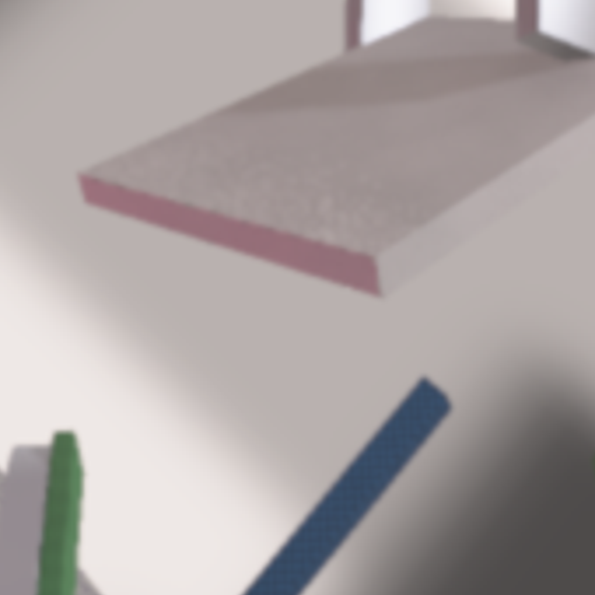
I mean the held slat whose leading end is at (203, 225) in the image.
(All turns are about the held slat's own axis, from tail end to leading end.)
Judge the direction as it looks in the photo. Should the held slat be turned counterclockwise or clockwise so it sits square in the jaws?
Counterclockwise

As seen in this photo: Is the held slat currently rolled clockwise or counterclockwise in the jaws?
Clockwise

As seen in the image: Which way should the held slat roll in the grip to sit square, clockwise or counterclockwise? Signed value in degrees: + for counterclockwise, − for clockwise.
+24
